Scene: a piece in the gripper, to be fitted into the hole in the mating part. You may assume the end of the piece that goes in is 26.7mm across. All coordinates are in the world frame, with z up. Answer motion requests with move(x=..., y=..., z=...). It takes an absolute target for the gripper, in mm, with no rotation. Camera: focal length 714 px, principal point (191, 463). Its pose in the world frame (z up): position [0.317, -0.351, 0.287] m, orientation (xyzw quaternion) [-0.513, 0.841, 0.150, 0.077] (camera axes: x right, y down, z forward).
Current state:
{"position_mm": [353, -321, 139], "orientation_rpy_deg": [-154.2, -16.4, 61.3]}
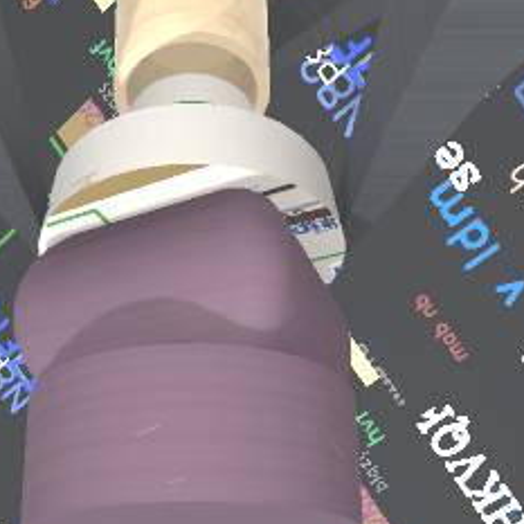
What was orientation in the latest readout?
[-154.2, -16.4, 61.3]

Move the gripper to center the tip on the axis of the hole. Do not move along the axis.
move(x=353, y=-321, z=139)
